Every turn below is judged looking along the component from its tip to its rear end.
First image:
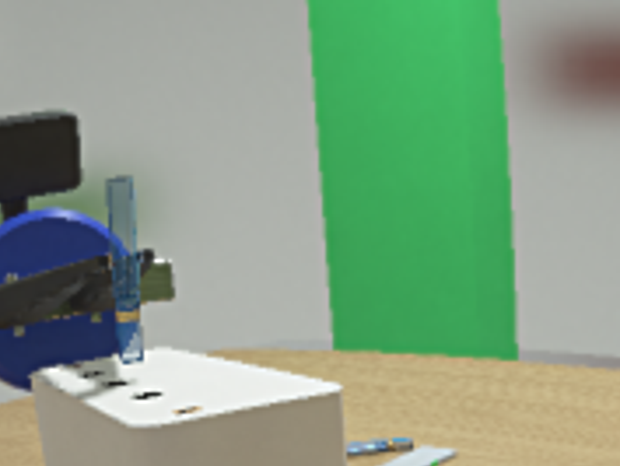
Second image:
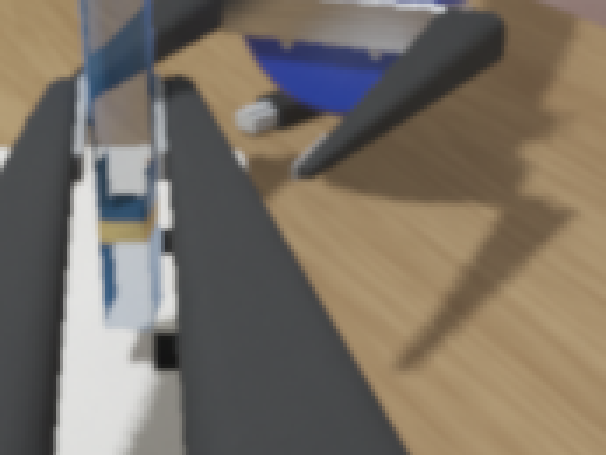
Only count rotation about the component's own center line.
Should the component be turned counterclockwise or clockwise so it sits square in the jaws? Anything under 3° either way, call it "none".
clockwise
